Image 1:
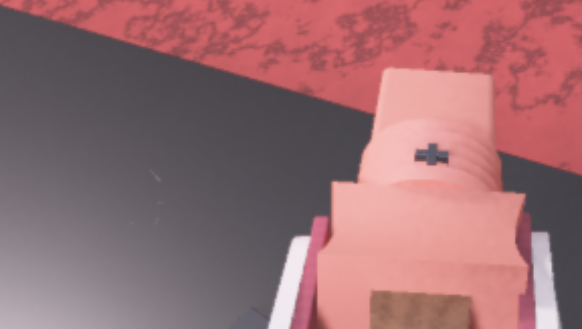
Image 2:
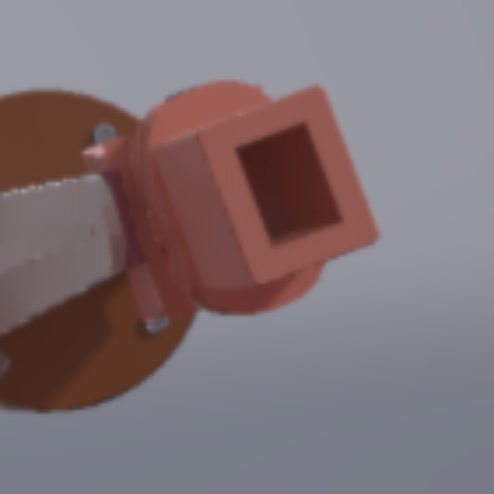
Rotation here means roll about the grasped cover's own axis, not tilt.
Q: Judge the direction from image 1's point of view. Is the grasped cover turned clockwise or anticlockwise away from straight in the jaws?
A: clockwise
